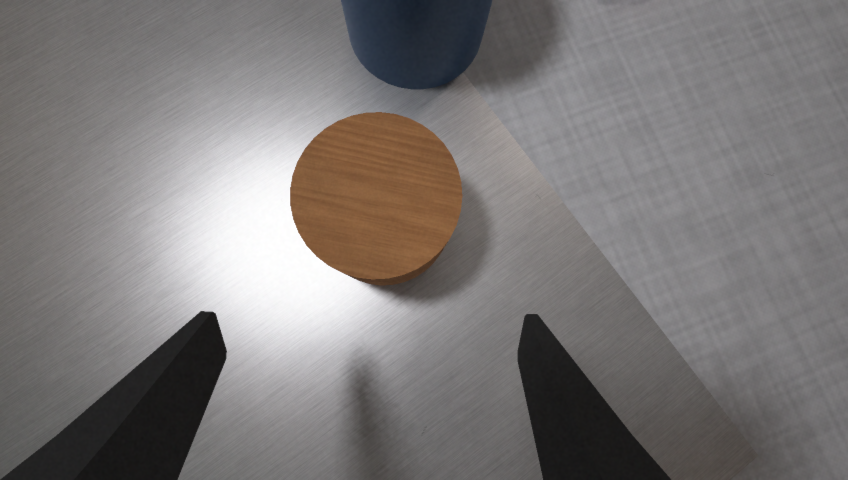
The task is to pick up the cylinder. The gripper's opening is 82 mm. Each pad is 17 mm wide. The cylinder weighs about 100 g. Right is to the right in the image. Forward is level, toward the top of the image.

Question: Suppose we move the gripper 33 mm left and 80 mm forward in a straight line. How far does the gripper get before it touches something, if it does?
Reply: All the way
